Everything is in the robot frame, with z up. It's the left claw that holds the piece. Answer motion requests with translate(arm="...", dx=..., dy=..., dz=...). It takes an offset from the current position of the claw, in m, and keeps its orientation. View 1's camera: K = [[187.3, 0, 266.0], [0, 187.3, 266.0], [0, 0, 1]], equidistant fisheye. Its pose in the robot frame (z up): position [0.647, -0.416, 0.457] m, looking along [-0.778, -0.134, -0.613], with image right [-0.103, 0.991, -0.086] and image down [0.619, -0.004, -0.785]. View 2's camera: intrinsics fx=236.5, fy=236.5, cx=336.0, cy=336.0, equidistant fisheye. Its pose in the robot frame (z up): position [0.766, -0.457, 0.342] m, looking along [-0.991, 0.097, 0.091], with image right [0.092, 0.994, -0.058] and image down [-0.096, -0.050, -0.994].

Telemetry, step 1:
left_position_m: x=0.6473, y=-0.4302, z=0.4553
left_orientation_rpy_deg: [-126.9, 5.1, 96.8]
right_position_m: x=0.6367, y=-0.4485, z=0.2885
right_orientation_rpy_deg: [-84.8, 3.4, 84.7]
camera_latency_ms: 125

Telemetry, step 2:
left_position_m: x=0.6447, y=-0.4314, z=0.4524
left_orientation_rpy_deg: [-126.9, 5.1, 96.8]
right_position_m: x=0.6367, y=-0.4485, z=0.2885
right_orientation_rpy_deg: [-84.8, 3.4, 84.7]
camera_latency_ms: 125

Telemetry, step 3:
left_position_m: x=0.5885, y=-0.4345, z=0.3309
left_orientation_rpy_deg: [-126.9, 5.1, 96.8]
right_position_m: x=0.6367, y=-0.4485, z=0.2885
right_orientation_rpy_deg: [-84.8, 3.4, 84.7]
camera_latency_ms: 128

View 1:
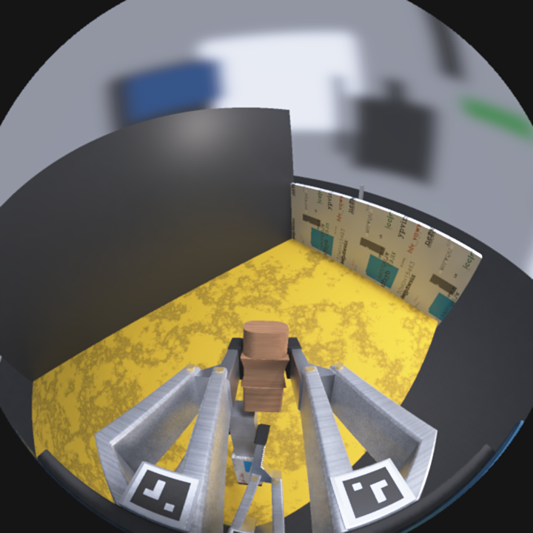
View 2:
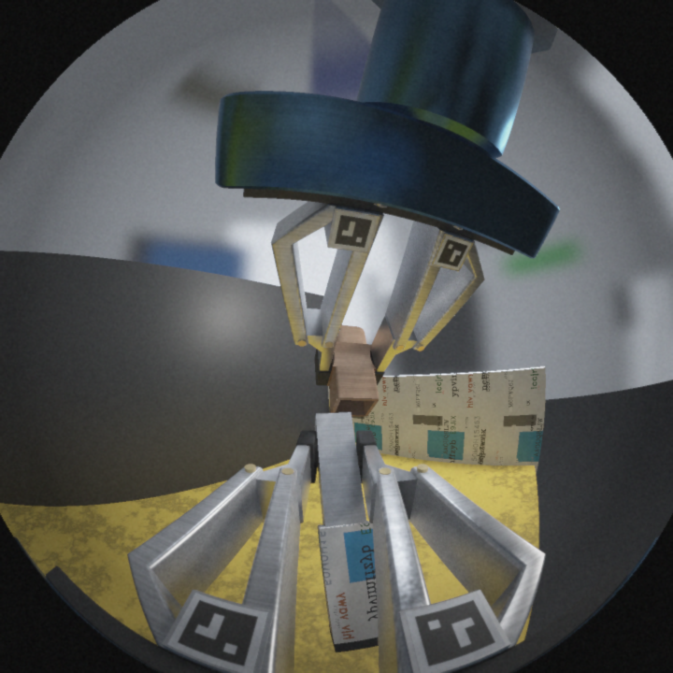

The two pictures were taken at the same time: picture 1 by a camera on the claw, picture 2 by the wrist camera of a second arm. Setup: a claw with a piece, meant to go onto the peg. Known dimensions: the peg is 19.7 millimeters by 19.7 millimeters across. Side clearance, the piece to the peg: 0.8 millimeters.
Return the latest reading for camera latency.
128 ms
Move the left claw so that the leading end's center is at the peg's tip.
translate(arm="left", dx=0.0077, dy=-0.0147, dz=-0.0044)
